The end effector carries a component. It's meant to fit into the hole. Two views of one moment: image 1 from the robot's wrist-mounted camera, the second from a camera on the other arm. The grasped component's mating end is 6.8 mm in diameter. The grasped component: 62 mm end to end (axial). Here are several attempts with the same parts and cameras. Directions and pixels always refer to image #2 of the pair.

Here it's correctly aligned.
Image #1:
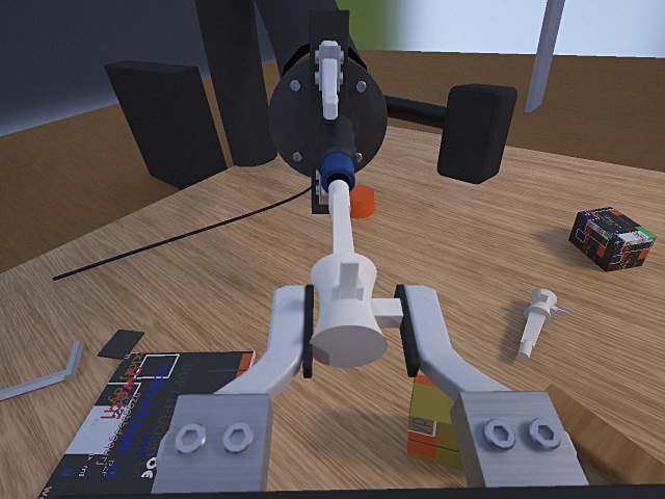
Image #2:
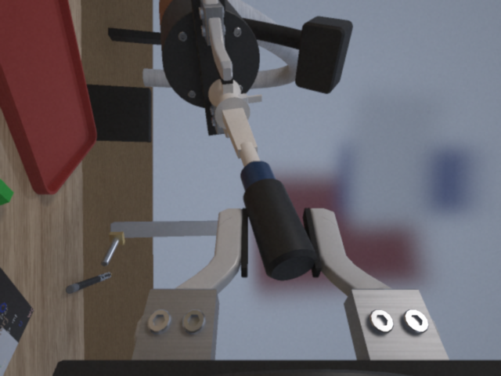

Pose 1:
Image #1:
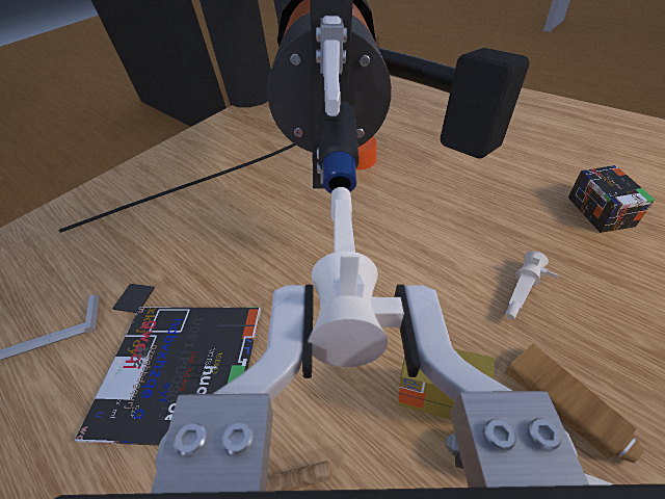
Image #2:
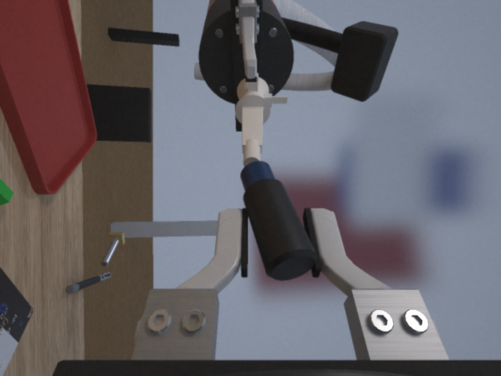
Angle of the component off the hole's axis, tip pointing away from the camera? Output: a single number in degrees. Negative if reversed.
-5
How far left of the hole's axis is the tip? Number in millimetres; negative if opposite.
0.1
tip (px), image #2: [251, 163]
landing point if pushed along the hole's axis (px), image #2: [255, 172]

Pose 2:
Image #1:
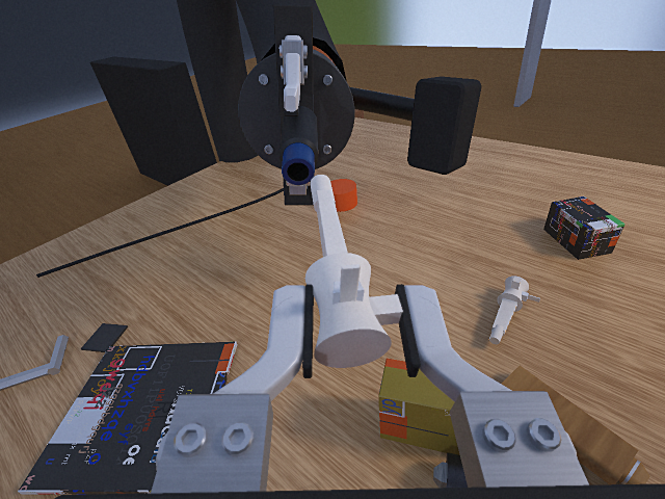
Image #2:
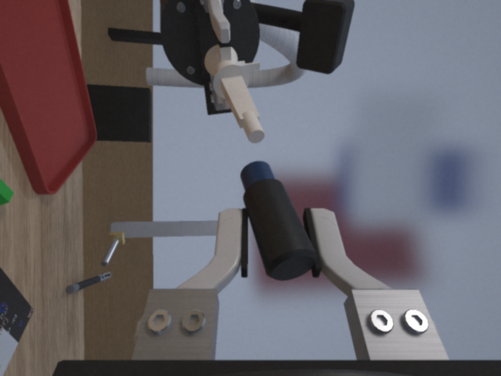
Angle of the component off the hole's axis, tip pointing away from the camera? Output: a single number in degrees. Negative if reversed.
6
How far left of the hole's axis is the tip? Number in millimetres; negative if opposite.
-5.7
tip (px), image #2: [256, 136]
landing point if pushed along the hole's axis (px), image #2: [265, 155]

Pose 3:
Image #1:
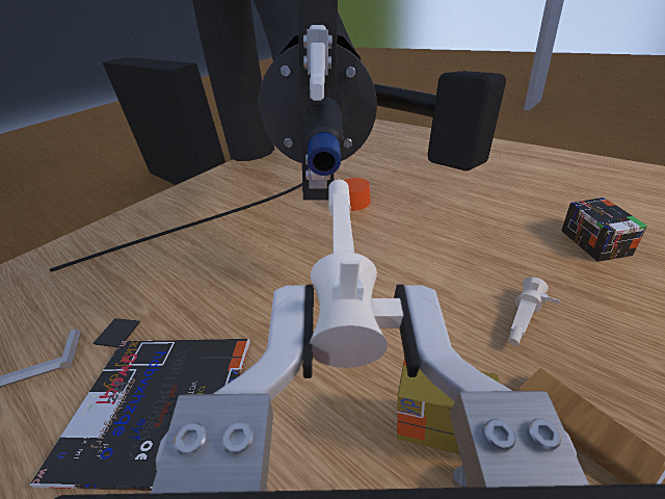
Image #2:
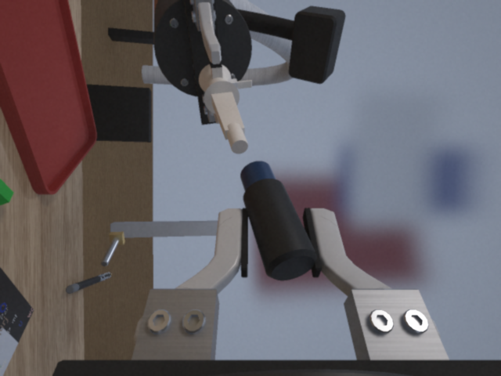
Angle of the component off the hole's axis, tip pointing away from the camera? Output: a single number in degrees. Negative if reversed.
0
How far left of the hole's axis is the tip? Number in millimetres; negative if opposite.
2.1
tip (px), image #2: [239, 147]
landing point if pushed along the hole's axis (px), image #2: [246, 164]

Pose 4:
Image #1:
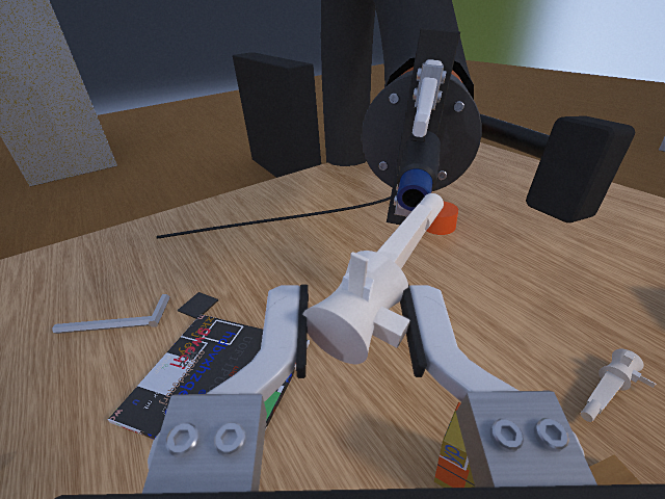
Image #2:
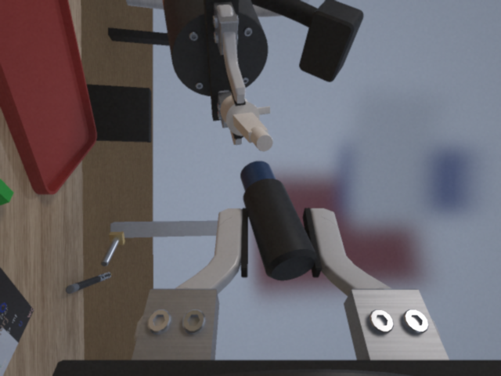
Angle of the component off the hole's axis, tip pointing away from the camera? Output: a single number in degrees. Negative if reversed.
-17
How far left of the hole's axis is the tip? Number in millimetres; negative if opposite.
-7.6
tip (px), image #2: [264, 143]
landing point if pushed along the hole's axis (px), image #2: [271, 156]

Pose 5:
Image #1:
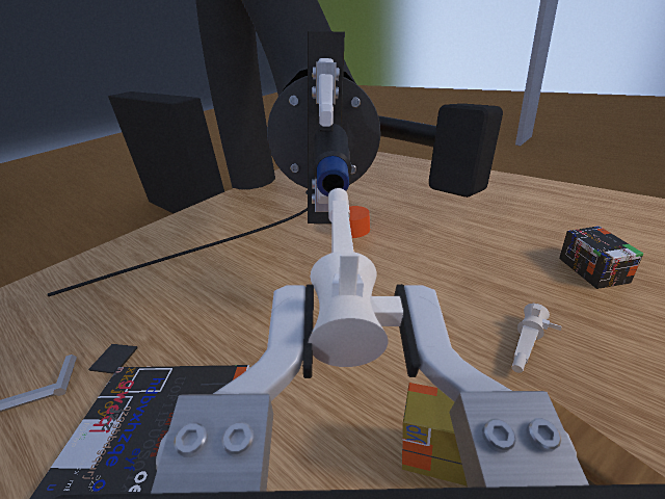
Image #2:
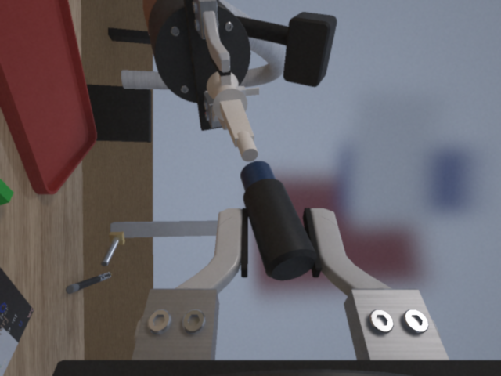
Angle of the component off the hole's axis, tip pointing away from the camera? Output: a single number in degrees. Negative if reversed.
0
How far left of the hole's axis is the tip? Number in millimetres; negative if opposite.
-0.5
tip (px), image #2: [250, 155]
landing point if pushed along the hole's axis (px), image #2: [255, 169]
